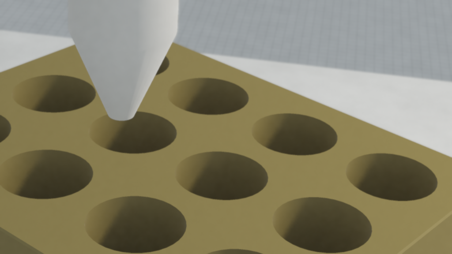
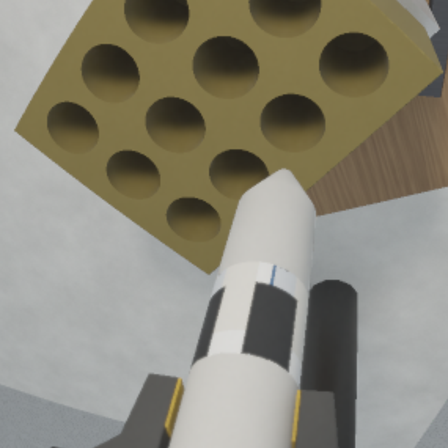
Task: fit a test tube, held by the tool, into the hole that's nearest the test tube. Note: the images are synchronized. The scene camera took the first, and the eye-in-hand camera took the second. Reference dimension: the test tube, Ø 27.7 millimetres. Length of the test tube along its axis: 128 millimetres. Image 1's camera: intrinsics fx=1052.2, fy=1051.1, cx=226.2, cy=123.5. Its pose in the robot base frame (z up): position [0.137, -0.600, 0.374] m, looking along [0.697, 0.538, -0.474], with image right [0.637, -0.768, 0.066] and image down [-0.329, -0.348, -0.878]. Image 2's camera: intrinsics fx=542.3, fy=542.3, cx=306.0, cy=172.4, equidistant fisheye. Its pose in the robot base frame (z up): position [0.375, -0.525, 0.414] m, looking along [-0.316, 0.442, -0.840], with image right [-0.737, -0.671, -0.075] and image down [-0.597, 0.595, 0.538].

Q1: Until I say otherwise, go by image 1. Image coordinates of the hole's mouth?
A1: (135, 223)
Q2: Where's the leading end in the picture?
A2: (121, 114)
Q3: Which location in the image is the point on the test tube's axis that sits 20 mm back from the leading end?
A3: (122, 45)
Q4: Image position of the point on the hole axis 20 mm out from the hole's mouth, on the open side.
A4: (137, 162)
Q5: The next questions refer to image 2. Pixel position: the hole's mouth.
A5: (292, 123)
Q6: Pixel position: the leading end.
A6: (284, 176)
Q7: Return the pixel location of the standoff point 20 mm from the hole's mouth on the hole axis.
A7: (287, 146)
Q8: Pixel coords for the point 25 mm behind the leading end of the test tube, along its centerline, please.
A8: (276, 215)
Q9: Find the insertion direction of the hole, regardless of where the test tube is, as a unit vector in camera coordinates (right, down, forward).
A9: [0.08, -0.54, 0.84]
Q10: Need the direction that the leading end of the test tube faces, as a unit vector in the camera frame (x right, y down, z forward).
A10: [0.08, -0.54, 0.84]
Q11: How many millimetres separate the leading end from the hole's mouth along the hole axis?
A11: 34.8 mm
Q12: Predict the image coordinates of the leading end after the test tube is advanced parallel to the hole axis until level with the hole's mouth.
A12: (293, 133)
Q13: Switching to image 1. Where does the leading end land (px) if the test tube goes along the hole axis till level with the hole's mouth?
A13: (118, 223)
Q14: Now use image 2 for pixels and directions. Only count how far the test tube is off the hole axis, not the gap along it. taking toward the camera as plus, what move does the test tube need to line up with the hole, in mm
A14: +4.6 mm
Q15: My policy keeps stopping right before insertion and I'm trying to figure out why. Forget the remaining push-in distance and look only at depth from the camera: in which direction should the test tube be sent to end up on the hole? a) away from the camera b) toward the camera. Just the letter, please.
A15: b
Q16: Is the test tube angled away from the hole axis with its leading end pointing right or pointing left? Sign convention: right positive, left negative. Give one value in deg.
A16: 0.0
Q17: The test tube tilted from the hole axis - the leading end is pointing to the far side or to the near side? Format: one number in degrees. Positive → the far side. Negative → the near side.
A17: 0.0
